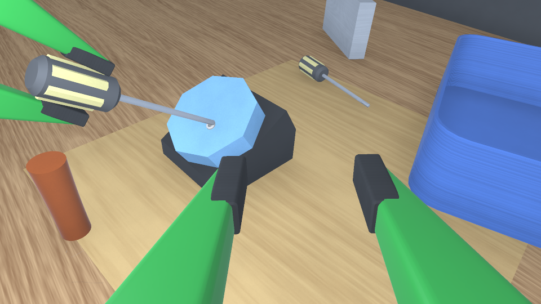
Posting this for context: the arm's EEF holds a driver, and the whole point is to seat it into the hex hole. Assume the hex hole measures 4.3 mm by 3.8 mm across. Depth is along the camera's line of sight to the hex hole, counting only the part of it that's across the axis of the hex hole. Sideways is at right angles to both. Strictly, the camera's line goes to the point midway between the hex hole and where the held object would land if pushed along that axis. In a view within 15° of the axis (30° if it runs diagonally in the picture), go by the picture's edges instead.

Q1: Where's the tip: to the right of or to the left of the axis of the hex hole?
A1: Right

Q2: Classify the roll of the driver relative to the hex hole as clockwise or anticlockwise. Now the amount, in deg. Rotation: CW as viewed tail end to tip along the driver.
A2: Unclear from this view: somewhere between 44° clockwise and 17° anticlockwise. I'd look again from closer, or from another side.

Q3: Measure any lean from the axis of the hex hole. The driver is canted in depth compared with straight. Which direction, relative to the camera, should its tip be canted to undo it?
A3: Toward the camera

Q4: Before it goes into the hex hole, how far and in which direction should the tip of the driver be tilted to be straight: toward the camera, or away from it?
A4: 3° toward the camera

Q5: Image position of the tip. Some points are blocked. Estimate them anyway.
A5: x=213, y=122

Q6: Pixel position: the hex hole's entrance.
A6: x=210, y=124

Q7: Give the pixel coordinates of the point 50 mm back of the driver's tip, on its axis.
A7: x=159, y=108

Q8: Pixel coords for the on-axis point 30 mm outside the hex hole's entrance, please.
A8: x=190, y=102

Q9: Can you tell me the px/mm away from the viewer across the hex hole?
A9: 0.9

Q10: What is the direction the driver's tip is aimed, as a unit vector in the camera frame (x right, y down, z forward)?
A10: [0.57, 0.13, 0.81]

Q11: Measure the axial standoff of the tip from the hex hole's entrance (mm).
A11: 0.8 mm

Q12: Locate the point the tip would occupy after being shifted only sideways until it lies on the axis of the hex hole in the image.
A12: x=209, y=123

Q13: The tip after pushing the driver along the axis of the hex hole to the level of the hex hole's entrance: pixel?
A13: x=214, y=123

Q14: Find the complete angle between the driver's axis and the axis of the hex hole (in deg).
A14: 25°
